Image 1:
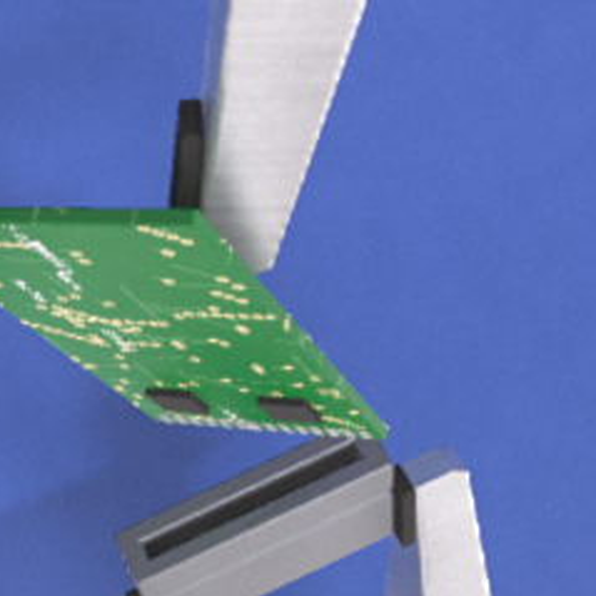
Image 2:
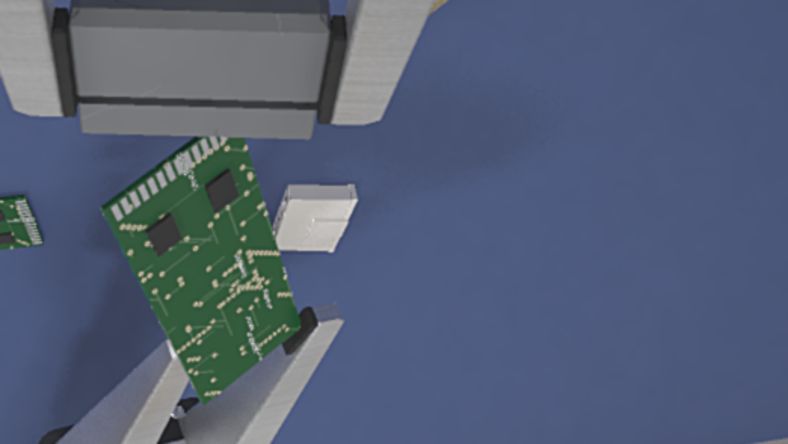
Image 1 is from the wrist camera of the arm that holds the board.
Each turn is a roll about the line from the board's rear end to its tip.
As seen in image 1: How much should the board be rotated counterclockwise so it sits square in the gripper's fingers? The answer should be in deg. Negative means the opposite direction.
+12

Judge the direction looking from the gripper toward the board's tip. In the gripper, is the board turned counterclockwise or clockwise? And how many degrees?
clockwise, 12°

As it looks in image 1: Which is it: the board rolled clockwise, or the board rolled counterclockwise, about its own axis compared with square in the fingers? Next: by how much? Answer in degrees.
clockwise, 12°

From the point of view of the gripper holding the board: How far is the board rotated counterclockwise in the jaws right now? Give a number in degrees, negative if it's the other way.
-12
